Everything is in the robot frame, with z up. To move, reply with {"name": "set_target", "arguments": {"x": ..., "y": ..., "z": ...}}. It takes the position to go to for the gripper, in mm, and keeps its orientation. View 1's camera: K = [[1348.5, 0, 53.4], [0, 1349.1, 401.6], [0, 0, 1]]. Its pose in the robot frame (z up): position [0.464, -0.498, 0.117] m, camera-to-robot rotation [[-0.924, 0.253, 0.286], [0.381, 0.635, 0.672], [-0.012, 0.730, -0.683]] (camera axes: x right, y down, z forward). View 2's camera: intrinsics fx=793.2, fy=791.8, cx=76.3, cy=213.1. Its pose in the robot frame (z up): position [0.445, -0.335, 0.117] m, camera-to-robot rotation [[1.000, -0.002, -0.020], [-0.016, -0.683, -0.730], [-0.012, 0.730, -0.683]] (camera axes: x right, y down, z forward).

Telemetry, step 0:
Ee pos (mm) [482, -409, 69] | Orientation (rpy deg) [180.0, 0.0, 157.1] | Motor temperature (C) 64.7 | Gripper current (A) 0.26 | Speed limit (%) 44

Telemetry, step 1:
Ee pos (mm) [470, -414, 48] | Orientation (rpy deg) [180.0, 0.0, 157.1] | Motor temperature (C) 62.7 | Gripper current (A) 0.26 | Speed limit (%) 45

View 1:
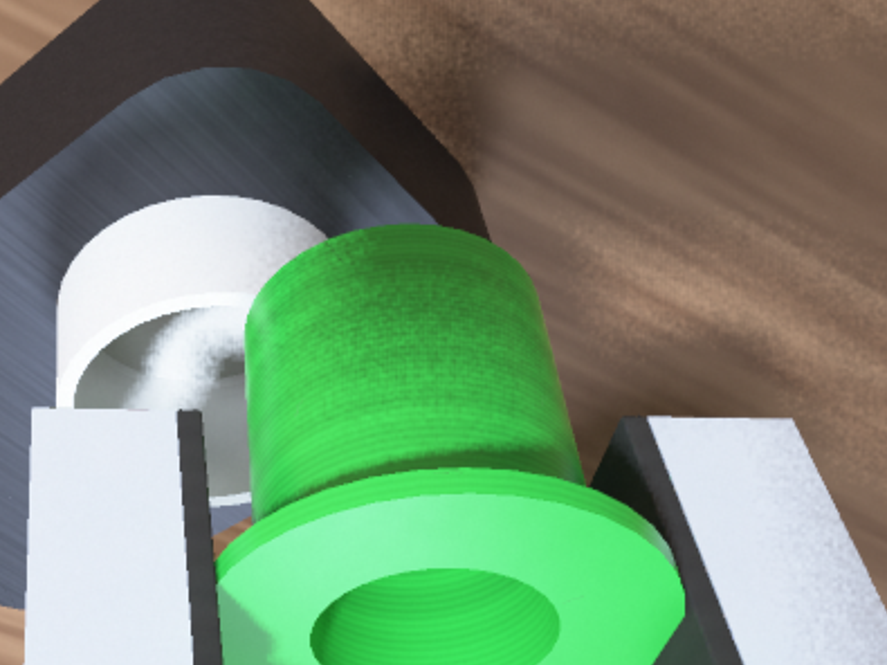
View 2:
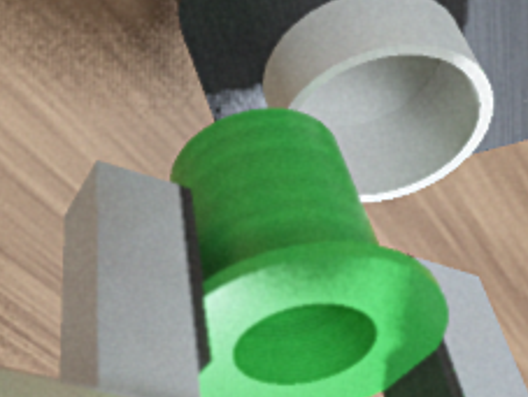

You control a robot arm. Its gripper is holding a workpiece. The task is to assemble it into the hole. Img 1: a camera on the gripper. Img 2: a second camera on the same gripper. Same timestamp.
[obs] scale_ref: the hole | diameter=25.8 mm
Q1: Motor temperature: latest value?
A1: 62.7 C

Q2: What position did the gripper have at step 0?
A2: [482, -409, 69]

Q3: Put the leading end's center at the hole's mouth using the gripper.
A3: {"name": "set_target", "arguments": {"x": 487, "y": -408, "z": 46}}
